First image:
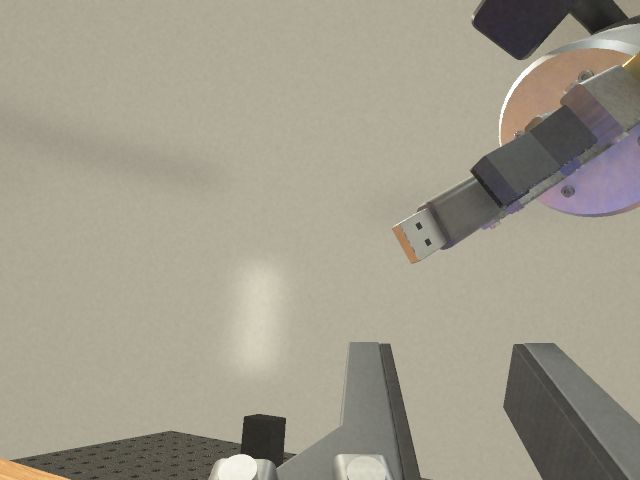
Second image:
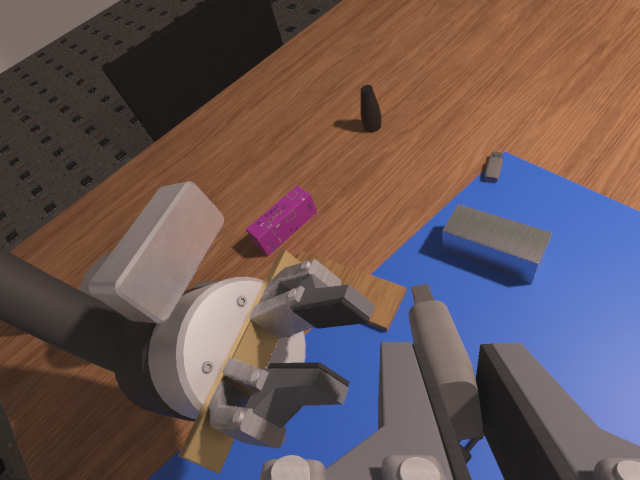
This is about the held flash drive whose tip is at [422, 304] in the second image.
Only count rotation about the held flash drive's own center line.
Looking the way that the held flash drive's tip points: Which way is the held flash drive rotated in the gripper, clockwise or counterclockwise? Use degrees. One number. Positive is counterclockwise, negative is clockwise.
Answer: 13

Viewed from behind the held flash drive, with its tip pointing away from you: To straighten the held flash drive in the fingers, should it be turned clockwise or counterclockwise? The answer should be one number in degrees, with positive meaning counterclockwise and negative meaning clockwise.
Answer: -13

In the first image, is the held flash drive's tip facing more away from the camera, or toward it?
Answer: Toward

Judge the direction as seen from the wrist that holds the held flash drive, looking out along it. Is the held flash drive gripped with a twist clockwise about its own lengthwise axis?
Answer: No
